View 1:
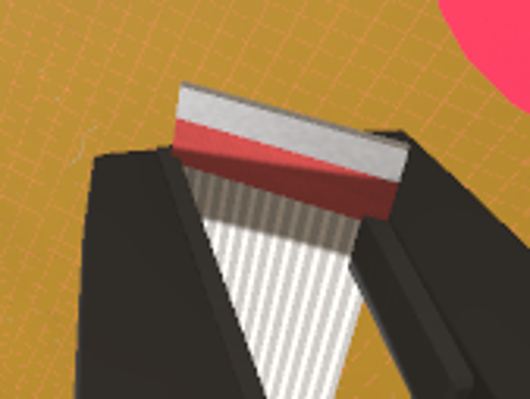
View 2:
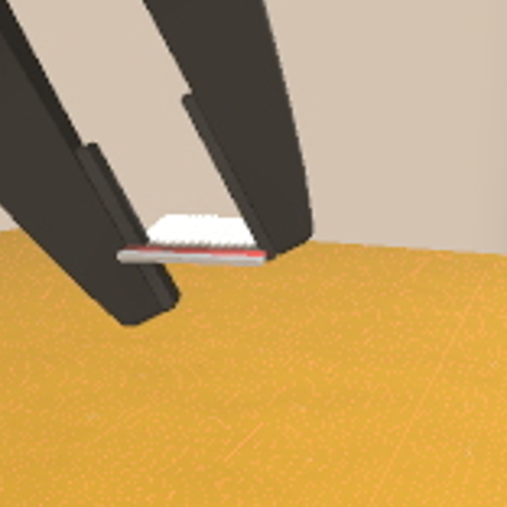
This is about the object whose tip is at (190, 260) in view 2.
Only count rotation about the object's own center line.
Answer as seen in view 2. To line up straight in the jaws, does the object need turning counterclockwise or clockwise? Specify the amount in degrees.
counterclockwise, 29°
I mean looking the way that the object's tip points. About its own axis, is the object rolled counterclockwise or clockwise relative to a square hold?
counterclockwise
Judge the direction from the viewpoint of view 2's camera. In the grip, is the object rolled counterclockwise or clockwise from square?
clockwise
